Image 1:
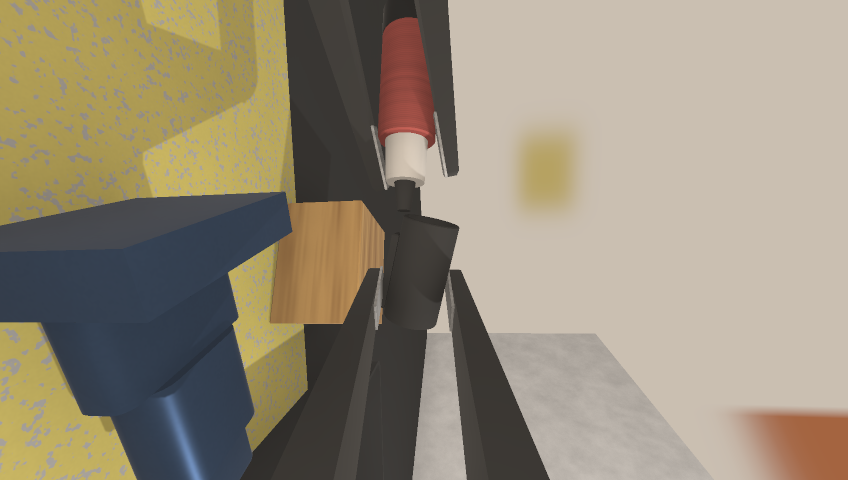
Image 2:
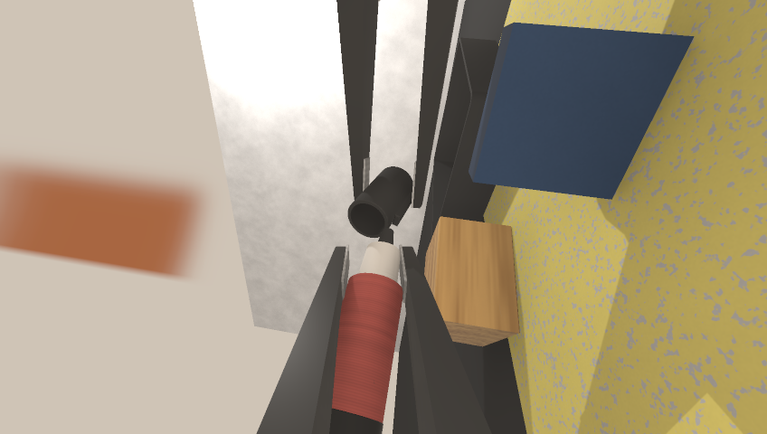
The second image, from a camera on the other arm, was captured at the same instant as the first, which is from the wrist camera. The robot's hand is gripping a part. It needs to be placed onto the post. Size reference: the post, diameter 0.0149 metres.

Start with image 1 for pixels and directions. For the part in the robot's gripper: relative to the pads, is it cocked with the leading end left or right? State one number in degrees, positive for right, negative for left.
+11
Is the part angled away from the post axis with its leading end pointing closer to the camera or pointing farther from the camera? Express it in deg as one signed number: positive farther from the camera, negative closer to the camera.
-18
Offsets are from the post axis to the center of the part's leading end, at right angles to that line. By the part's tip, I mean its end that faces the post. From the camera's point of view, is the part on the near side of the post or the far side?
The near side.
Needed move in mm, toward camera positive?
-1.4 mm
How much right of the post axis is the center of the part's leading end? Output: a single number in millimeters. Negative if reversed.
+9.5
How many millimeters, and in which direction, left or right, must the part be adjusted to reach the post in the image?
9.5 mm, left
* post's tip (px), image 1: [403, 210]
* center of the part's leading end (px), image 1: [431, 220]
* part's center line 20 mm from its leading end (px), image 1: [419, 276]
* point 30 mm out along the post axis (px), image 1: [400, 300]
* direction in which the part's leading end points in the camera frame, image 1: [0.21, -0.96, -0.18]
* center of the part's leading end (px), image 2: [367, 219]
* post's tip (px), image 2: [388, 231]
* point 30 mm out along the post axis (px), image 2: [399, 179]
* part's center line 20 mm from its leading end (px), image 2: [384, 197]
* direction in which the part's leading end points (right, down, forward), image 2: [-0.39, 0.51, -0.76]
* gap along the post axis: 3.4 mm
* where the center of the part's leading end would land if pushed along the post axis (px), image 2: [365, 226]
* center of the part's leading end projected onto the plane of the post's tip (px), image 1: [431, 210]
